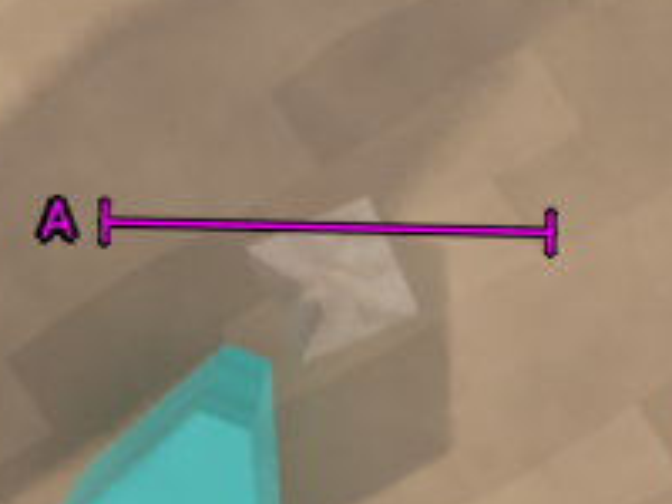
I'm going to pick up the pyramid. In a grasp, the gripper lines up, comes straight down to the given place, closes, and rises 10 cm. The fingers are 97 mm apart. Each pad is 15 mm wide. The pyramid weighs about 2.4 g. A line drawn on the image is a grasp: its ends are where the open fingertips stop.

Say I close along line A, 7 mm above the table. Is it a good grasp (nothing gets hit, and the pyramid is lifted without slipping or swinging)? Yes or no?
No
